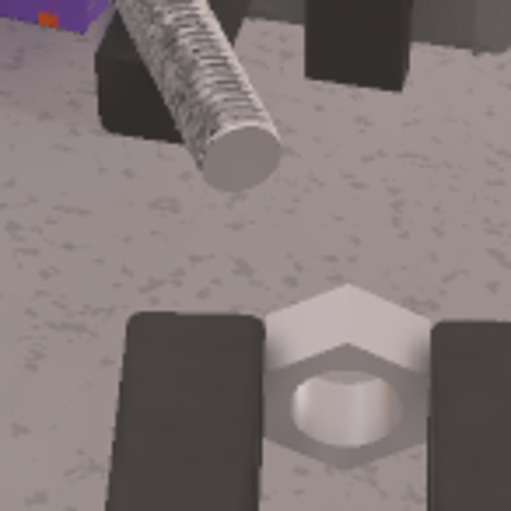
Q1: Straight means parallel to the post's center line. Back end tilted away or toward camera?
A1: toward
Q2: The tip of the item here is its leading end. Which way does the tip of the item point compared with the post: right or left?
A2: Right
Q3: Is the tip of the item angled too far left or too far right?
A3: Too far right
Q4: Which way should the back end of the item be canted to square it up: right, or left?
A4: It should be canted right.
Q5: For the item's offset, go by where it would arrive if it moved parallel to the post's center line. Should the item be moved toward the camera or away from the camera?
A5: away from the camera
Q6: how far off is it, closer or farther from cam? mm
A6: closer, 1.2 mm
